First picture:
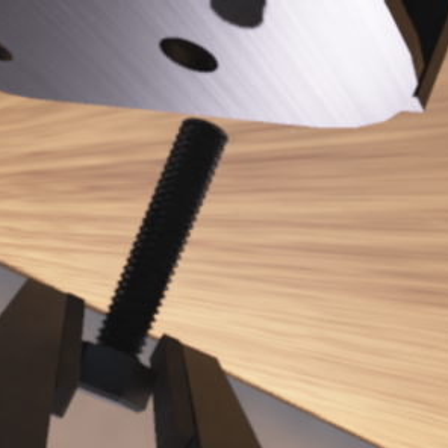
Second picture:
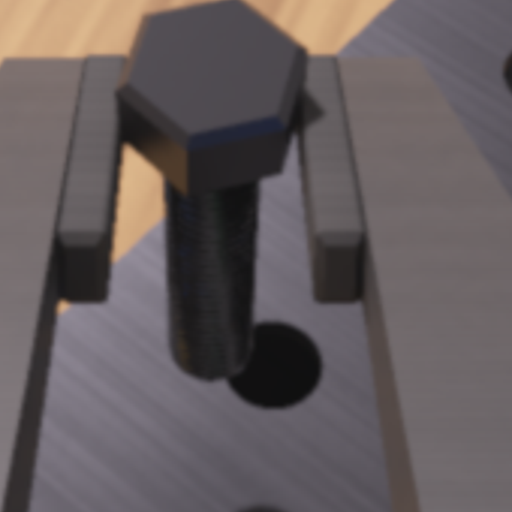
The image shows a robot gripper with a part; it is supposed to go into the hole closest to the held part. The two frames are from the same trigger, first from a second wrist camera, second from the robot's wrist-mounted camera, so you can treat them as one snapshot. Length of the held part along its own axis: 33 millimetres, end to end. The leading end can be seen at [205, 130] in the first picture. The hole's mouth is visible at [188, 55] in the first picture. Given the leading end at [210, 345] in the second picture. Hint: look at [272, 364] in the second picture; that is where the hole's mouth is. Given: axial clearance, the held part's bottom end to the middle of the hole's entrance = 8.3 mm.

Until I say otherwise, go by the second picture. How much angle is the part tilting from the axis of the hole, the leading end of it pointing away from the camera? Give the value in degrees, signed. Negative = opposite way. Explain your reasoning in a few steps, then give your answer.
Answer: Leading end at [210, 345]
30 mm back along its center line: [212, 97]
If it were straight, that would be at [210, 79]
The difference has a component of 17.6 px nearer to the camera
At about 14.35 px/mm, that's 17.6 / 14.35 = 1.2 mm
Its back end leans asin(1.2 / 30) = 2° that way, so its leading end points further from the camera
Final answer: 2
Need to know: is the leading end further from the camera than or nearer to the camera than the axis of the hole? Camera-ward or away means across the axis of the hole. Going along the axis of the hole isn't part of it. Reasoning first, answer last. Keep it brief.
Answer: The second picture: leading end at [210, 345], hole at [272, 364]
The first picture: leading end at [205, 130], hole at [188, 55]
Let g be the gap along the axis, d the offset away from the second picture's camera, and s the offset to the right in the second picture
s ≈ -4.6 mm
In the second picture it looks 1.0 mm out along the axis: 0.48 g + 0.88 d + 0.03 s = 1.0
In the first picture it looks 6.6 mm out along the axis: 0.92 g + 0.4 d - 0.07 s = 6.6
Solving: g = 8.2 mm, d = -3.2 mm
Final answer: Nearer
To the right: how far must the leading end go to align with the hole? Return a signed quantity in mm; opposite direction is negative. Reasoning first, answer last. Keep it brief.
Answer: Leading end at [210, 345], hole at [272, 364]
Gap along the axis ≈ 8.3 mm
Pushed straight in, it lands at [210, 400]
Its miss has a component of 61.2 px to the left
Scale that way ≈ 13.44 px/mm
Offset = 61.2 / 13.44 = 4.6 mm
Final answer: 4.6
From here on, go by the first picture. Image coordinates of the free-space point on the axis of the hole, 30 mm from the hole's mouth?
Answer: [92, 289]
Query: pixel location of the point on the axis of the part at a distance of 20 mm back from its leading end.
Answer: [141, 289]
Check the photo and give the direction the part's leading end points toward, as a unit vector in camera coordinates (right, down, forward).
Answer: [0.37, -0.92, 0.10]
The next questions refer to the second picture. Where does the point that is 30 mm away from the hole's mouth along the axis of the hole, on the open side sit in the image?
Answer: [287, 125]
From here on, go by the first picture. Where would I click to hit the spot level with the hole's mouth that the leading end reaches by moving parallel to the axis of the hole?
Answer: [231, 64]
